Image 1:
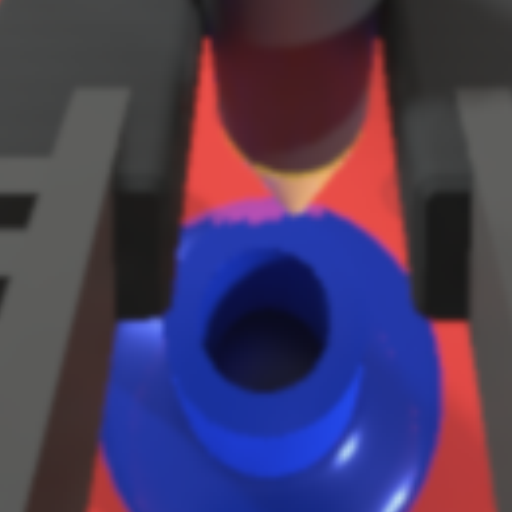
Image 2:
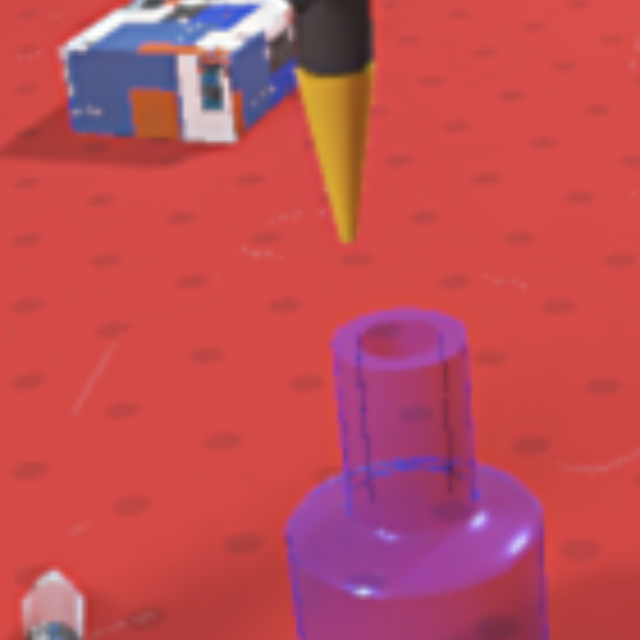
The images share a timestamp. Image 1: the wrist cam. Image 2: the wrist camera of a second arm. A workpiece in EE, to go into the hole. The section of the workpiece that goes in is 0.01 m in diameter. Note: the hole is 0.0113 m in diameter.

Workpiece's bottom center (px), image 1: [293, 200]
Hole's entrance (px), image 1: [265, 318]
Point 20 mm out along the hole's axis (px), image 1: [261, 259]
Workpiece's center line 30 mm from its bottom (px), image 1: [292, 66]
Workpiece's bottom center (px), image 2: [349, 239]
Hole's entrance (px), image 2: [399, 338]
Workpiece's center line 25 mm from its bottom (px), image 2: [334, 55]
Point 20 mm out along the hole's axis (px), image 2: [388, 196]
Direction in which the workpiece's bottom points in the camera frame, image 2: [0.01, 0.86, 0.50]
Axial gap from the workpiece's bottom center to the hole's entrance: 1.3 cm
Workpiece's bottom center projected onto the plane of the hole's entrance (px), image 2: [356, 329]
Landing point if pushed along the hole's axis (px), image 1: [293, 242]
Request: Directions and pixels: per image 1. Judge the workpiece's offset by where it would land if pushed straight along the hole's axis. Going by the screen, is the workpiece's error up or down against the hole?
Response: The error is up on the screen.
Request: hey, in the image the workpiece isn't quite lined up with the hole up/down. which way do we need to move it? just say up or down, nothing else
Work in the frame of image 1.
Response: down
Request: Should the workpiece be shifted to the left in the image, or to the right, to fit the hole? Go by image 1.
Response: It should be shifted to the left.
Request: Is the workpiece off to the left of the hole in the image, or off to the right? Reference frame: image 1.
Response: It's off to the right.
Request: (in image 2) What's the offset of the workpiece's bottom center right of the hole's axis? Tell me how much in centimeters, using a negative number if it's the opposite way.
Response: -0.5
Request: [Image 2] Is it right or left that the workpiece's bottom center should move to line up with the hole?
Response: Right
